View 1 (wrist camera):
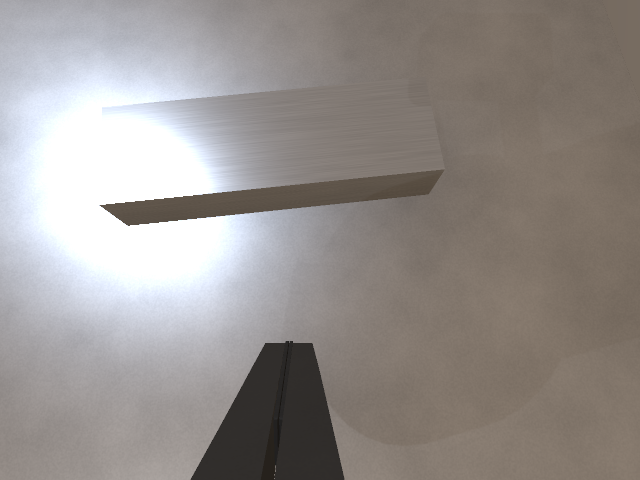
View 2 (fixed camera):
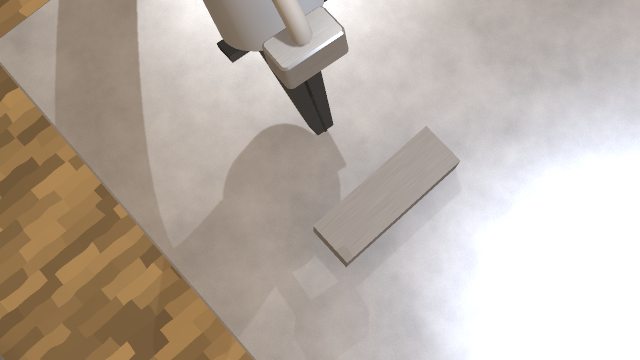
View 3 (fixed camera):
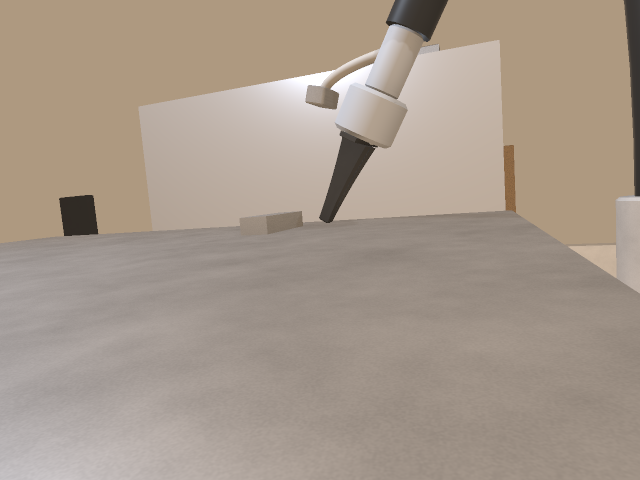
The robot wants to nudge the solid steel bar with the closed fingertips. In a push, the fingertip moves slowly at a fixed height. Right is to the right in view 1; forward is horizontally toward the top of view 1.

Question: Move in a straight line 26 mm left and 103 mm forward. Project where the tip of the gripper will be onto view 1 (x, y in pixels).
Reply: (234, 104)

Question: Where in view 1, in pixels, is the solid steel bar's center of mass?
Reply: (273, 152)

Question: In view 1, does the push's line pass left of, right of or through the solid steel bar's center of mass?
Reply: Left of it

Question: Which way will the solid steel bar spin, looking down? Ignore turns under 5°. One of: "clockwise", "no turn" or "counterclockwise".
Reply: clockwise
